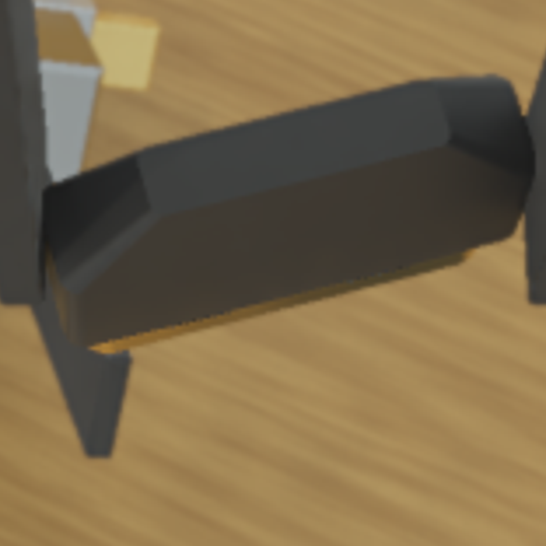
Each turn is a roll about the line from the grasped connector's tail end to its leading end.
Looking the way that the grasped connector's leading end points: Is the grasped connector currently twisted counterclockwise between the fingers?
Yes
